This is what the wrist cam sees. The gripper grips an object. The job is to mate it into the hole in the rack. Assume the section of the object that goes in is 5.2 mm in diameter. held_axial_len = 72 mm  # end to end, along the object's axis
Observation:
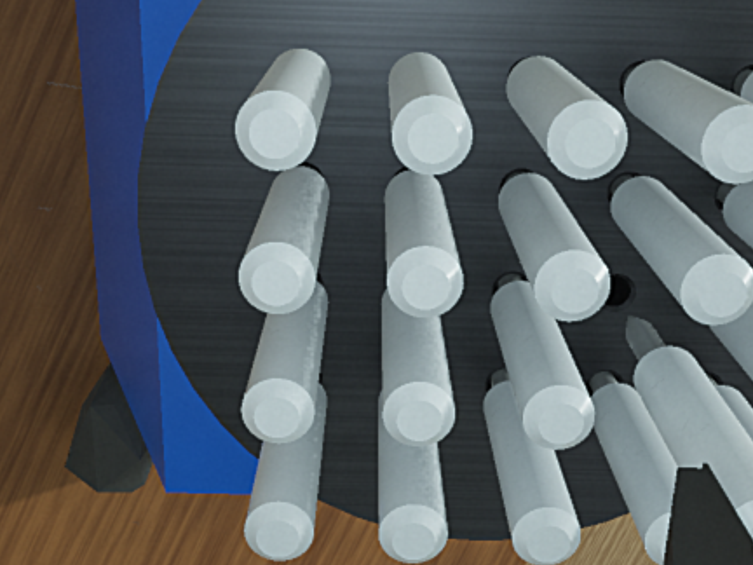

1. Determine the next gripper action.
Move the object 0.6 mm toward the top of the picture. Then slide it straight in.
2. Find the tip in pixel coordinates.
(629, 317)
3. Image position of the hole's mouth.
(615, 293)
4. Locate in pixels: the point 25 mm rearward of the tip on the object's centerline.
(665, 375)
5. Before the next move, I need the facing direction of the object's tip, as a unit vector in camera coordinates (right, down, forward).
[-0.01, -0.36, 0.93]
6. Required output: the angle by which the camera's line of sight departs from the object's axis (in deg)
26°
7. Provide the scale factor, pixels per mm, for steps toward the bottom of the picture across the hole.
4.8
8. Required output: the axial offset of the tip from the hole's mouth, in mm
11.1 mm
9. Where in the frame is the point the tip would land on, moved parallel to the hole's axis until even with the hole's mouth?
(616, 296)
